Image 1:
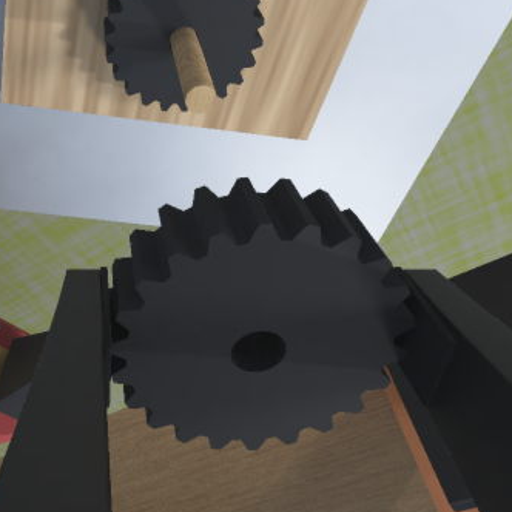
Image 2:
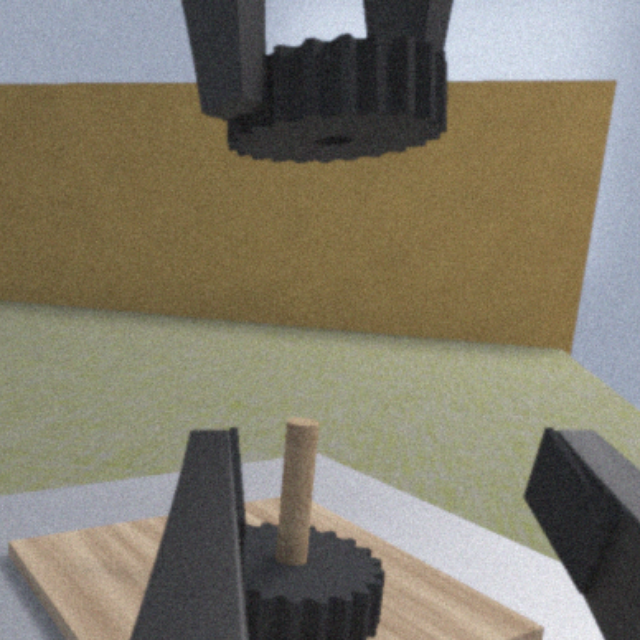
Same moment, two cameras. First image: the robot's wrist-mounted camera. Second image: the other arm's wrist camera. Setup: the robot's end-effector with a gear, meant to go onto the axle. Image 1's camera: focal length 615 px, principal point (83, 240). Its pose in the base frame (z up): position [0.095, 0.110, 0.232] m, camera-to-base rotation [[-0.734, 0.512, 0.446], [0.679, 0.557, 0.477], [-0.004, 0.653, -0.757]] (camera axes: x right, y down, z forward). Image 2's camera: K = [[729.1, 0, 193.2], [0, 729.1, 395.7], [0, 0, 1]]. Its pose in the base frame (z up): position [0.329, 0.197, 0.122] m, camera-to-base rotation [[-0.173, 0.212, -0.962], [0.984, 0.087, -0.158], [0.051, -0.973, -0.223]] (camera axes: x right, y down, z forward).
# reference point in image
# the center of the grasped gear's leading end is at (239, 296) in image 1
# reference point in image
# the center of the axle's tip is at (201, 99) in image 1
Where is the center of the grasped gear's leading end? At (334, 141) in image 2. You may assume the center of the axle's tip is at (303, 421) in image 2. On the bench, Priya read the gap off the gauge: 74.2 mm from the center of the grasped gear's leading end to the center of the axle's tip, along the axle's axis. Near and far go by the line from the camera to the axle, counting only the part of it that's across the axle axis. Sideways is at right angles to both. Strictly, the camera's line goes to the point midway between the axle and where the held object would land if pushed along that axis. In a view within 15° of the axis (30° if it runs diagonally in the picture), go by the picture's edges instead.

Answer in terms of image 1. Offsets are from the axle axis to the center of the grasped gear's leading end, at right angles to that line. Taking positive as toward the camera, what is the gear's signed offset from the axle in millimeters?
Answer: -3.3 mm

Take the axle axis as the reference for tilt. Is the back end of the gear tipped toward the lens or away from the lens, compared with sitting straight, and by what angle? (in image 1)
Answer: Toward the lens, 8°

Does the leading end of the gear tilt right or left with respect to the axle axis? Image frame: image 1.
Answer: Left

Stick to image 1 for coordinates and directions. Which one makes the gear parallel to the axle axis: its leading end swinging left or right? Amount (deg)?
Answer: Right, 3°

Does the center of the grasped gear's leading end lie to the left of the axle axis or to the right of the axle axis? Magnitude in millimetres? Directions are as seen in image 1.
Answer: Left, 3.5 mm

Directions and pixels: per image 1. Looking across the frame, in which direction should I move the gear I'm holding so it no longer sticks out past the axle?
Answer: To the right.
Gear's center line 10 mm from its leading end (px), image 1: (250, 329)
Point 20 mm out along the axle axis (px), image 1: (211, 136)
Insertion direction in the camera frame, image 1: [0.00, -0.65, 0.76]
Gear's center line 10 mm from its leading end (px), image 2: (333, 99)
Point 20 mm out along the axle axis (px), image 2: (309, 351)
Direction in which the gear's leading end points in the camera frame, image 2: [0.03, 0.99, 0.11]
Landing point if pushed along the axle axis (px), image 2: (308, 426)
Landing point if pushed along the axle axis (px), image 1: (191, 113)
